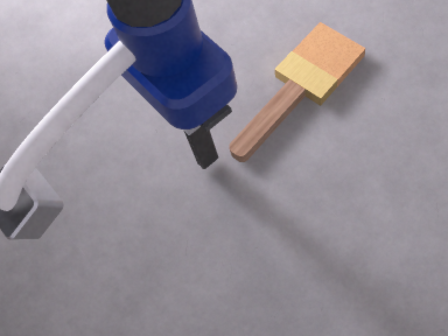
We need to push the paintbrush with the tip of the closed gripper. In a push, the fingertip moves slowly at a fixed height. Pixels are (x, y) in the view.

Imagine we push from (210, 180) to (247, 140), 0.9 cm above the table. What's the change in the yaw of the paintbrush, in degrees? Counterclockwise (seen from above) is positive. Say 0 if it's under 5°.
0
